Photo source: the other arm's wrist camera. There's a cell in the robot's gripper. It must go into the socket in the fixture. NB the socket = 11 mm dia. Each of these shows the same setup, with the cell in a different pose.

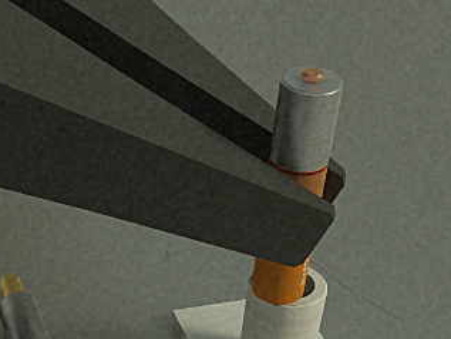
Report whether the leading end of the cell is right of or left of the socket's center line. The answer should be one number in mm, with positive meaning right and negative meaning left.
-1.9

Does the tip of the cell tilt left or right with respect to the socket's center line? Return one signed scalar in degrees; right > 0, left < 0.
0

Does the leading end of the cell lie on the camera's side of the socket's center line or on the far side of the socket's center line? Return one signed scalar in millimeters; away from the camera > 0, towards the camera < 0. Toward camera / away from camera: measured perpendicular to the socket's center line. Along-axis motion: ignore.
-3.4

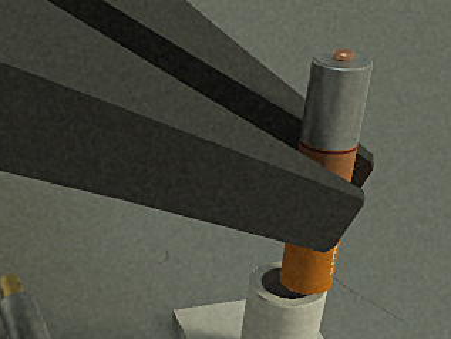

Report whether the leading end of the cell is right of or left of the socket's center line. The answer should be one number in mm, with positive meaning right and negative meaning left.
3.4

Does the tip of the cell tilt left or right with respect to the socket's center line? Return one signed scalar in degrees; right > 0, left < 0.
1

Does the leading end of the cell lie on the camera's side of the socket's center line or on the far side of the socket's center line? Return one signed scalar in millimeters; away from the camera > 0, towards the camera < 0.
0.0

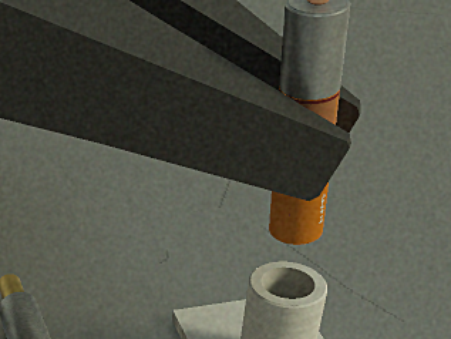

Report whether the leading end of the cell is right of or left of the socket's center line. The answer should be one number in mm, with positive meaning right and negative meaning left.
-0.3

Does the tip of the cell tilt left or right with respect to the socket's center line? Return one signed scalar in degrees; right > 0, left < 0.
4

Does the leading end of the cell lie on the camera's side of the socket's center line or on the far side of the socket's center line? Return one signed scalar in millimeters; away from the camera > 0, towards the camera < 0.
1.7

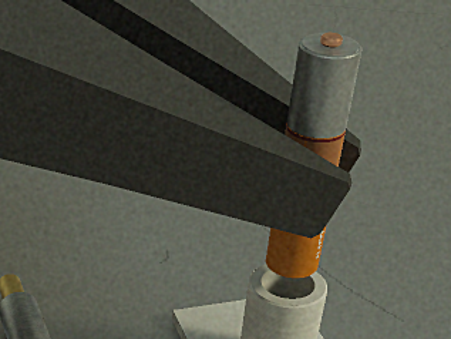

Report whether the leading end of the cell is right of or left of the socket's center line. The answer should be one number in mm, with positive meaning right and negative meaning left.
0.0

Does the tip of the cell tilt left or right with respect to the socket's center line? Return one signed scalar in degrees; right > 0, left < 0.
0

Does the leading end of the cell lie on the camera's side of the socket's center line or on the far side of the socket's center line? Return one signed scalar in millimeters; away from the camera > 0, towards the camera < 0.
0.0

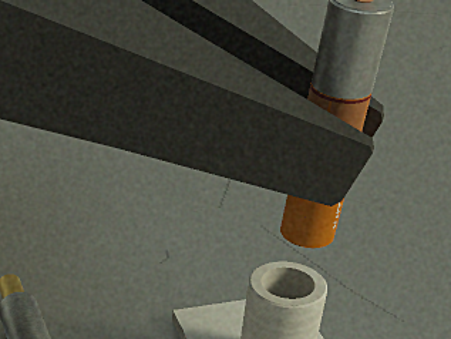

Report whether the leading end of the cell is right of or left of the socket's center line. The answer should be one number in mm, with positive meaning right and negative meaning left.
1.9

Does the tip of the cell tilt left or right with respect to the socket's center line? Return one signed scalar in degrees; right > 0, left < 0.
-2

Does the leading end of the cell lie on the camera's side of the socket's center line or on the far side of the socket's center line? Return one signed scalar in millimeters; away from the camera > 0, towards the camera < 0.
-0.2

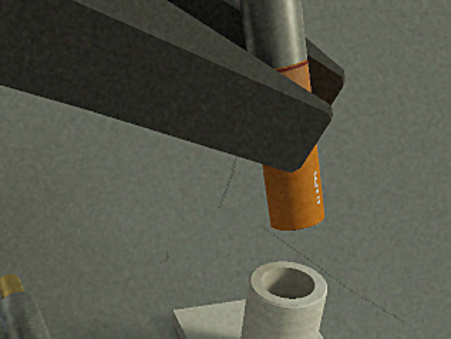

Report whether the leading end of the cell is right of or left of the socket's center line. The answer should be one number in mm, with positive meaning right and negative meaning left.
-0.2

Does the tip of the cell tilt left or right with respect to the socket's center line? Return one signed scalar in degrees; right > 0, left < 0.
16

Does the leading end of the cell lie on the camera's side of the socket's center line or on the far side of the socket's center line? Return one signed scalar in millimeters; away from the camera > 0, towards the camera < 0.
1.7

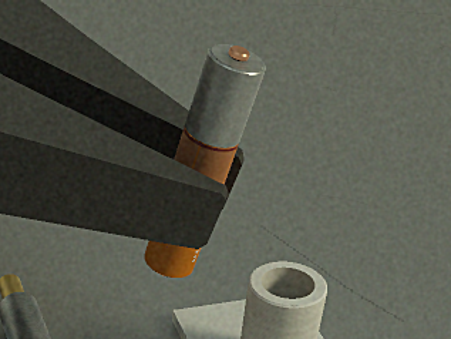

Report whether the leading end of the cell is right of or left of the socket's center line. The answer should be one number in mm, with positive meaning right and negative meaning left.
-24.8

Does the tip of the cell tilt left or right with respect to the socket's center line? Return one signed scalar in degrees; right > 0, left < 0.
-13

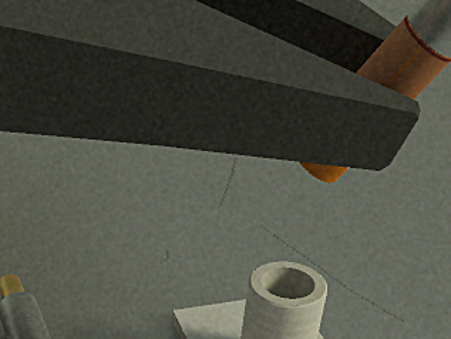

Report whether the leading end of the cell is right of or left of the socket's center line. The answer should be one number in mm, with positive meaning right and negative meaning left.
1.0

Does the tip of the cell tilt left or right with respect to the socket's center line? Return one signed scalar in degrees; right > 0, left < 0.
-30

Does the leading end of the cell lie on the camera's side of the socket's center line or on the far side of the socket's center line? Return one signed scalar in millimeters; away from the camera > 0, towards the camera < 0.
2.8
